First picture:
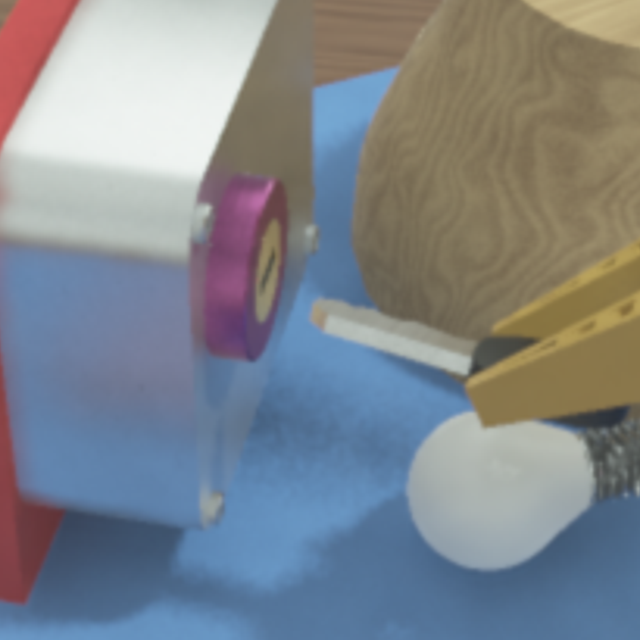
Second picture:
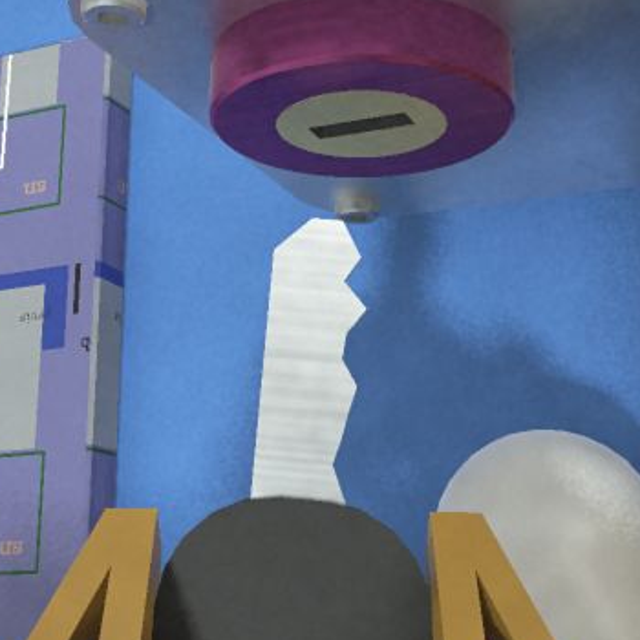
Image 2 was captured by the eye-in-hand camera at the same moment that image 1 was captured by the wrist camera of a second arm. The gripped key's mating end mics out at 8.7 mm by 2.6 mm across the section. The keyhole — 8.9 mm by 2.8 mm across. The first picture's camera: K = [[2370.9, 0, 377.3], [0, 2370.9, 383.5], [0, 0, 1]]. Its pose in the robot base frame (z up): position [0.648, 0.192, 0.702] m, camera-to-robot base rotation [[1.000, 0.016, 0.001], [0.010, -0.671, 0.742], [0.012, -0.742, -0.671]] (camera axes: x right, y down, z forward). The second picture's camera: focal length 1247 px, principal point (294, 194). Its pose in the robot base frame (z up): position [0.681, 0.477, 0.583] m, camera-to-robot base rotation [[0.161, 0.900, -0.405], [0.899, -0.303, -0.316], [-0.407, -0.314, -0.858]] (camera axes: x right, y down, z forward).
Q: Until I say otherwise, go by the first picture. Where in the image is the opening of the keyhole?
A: (267, 270)

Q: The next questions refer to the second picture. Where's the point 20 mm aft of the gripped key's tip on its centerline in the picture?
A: (307, 456)

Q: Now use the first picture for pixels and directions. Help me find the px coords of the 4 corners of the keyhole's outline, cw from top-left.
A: (274, 243), (275, 259), (260, 298), (260, 282)

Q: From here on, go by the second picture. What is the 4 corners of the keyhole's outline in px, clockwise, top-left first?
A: (307, 127), (404, 111), (415, 124), (320, 139)

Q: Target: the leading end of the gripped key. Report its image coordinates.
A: (327, 222)

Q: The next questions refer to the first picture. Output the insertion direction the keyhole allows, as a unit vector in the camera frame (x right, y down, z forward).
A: [-0.98, -0.14, 0.14]

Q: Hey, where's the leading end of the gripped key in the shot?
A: (313, 309)

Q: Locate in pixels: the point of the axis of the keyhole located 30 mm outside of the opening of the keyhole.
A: (478, 299)

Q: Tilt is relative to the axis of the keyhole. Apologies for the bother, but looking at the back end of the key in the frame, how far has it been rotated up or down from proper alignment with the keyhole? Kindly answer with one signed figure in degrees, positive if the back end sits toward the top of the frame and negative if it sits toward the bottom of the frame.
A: -9°

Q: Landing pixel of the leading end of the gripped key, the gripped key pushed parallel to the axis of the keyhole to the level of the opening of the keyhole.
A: (261, 301)

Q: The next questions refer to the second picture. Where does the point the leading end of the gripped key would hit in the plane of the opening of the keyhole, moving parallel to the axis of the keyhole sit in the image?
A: (327, 142)

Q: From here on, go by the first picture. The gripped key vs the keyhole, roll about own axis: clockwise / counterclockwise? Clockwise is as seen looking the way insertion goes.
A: Clockwise

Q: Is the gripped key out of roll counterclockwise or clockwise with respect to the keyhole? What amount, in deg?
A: Clockwise, 24°

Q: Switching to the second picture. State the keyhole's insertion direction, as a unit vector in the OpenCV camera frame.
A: [0.01, -0.94, 0.34]

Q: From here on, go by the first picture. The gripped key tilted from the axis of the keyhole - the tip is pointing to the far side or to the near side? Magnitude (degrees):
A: Far side, 2°

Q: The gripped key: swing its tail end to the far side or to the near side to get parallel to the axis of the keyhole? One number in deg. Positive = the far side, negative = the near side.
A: 2

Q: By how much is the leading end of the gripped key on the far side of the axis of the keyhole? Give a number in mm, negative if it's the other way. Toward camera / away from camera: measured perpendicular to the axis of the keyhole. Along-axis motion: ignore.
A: -2

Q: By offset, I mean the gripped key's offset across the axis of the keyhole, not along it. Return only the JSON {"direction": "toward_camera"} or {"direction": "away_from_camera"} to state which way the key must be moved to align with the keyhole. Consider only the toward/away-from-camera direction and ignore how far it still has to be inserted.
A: {"direction": "away_from_camera"}

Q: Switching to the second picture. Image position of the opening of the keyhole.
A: (361, 125)

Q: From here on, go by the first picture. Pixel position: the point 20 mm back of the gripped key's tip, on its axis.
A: (449, 350)
